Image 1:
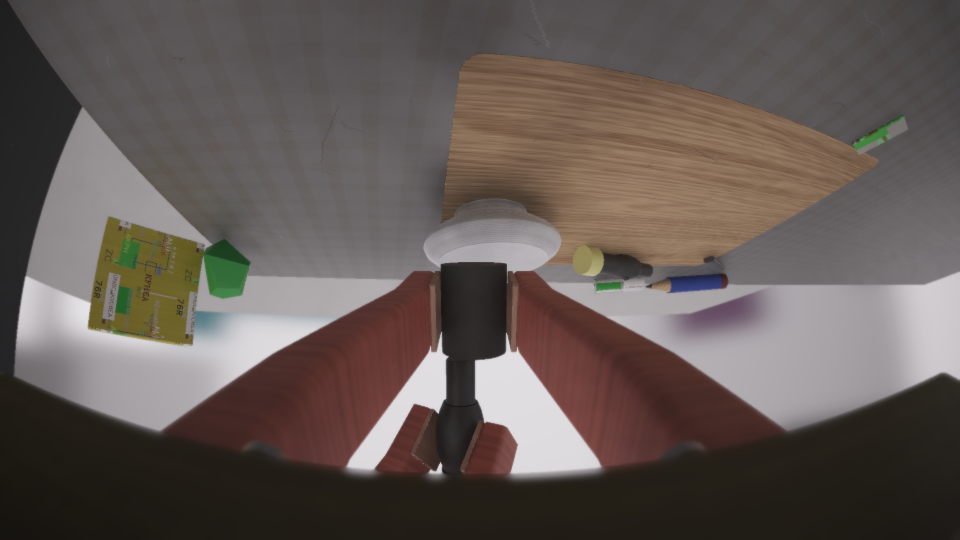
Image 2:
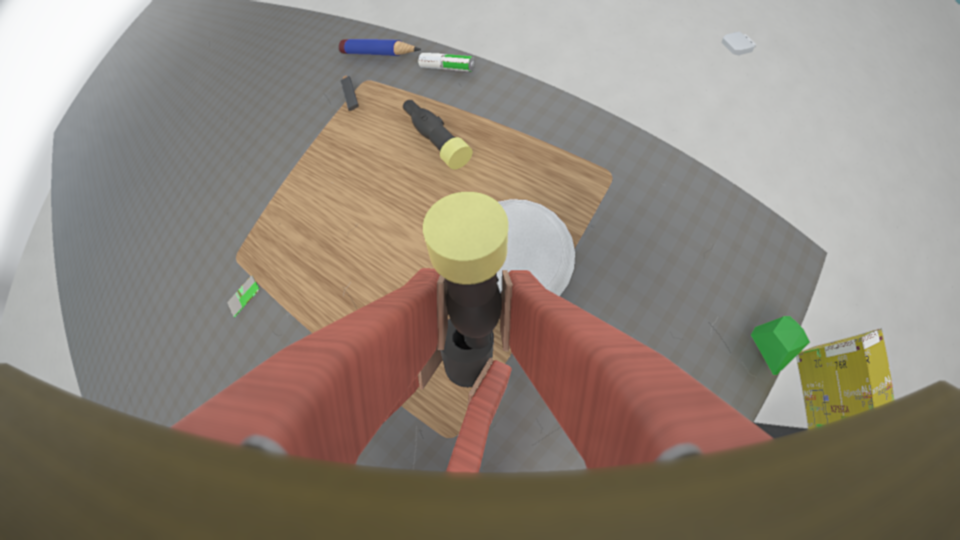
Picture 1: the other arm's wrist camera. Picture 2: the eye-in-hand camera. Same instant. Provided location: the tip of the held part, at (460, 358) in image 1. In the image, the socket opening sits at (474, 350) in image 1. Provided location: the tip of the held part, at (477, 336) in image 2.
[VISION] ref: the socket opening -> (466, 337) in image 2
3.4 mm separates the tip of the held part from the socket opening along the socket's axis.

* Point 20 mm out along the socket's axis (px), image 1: (474, 399)
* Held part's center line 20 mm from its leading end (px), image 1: (460, 408)
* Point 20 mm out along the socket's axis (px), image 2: (464, 314)
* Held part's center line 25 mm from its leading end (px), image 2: (475, 312)
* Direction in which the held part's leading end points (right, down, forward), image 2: [0.05, 0.50, 0.86]
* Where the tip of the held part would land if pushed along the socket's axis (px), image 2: (477, 340)
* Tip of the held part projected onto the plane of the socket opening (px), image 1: (460, 349)
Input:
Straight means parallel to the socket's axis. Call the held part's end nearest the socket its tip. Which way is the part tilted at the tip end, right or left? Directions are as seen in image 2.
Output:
Right
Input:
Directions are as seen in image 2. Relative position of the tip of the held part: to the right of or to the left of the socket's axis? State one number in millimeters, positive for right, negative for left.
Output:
4.9
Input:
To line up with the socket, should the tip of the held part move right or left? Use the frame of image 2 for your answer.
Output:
Left
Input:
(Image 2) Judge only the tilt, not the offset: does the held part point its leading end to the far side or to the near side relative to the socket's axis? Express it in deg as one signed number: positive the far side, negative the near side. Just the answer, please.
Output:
5
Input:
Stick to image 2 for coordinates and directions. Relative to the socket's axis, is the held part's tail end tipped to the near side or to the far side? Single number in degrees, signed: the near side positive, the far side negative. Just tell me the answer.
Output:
5
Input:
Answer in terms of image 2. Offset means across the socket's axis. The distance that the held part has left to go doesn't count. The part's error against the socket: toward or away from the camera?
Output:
Toward
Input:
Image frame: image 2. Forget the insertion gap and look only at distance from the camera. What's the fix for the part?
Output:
Move it away from the camera.
